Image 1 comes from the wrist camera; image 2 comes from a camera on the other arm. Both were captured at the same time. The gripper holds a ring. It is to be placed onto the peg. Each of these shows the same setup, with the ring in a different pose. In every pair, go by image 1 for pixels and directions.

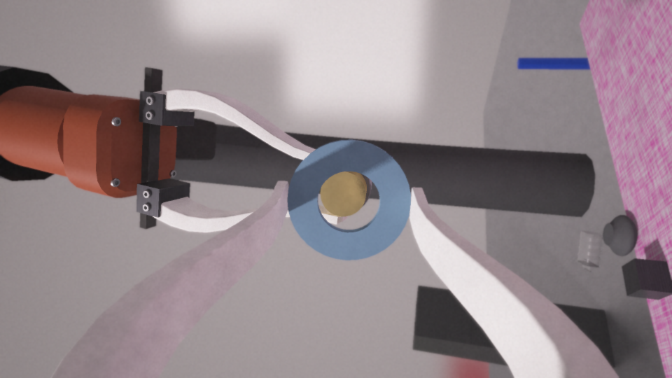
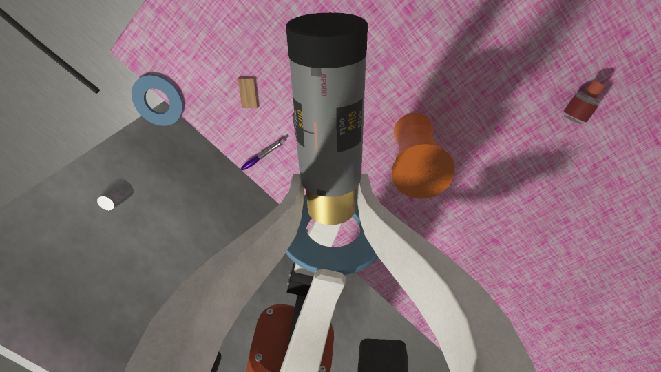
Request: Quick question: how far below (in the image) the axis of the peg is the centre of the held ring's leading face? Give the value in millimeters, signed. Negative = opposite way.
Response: -0.2

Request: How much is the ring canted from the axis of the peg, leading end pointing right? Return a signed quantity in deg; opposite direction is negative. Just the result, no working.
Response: -4

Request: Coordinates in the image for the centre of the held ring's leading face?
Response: [348, 200]

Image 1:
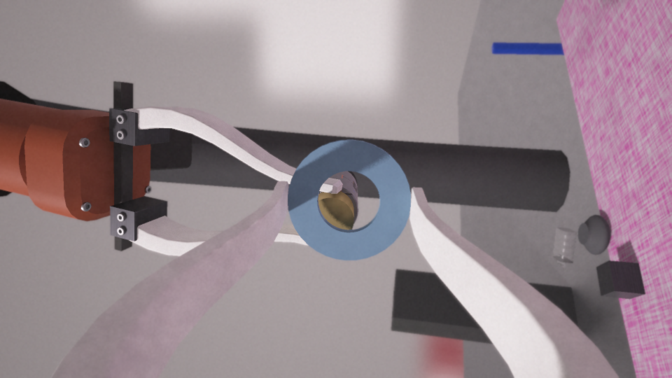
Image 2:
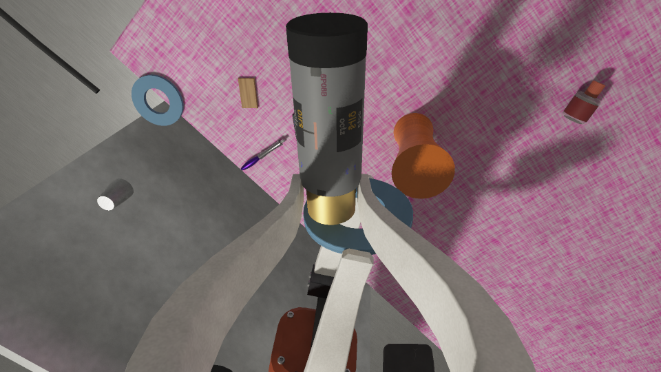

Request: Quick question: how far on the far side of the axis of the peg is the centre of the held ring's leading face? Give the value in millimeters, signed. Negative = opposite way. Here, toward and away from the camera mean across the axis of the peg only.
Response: -12.6

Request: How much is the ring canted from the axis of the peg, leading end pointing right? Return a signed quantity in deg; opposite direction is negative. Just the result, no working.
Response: 1

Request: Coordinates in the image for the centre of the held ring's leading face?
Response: [348, 200]
